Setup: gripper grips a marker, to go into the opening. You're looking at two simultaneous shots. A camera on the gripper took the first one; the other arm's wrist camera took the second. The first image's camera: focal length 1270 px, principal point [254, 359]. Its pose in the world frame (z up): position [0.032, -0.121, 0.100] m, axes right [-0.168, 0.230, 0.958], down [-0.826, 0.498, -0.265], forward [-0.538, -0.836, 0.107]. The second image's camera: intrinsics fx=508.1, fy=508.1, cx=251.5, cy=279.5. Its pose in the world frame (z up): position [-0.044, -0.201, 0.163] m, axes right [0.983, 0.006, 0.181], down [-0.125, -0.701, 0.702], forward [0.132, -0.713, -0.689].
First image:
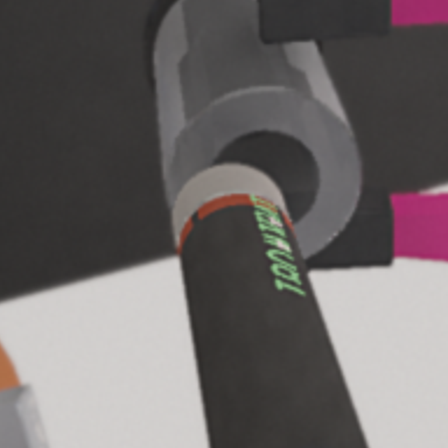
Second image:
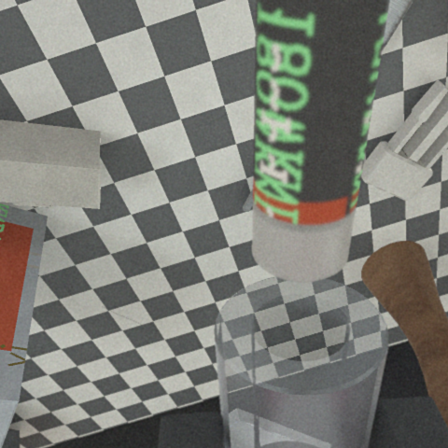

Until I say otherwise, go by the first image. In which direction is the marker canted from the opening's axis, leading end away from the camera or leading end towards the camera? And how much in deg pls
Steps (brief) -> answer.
If it were straight, the marker would be seen about 26° from end-on
It's seen about 24° from end-on
Its rear end leans 26 - 24 = 2° towards the camera, so its leading end points away from the camera
Answer: 2° away
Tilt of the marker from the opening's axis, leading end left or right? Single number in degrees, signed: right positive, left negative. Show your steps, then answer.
Leading end at [228, 213]
30 mm back along its center line: [262, 349]
If it were straight, that would be at [253, 358]
The difference has a component of 10.6 px right
At about 11.16 px/mm, that's 10.6 / 11.16 = 0.9 mm
Its rear end leans asin(0.9 / 30) = 2° that way, so its leading end points left
Answer: -2
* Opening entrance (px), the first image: [264, 183]
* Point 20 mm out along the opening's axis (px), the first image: [283, 264]
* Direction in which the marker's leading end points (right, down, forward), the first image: [-0.12, -0.50, 0.86]
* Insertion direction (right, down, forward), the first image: [-0.09, -0.53, 0.84]
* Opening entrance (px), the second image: [300, 325]
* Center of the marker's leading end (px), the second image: [299, 257]
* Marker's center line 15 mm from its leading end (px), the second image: [308, 149]
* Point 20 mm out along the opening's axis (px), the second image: [307, 188]
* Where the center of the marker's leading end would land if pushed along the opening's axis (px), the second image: [297, 302]
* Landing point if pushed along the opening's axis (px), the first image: [223, 185]
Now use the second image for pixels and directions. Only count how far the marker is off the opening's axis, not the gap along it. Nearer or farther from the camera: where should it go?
nearer
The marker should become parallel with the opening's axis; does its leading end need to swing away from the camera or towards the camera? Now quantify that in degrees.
1° towards
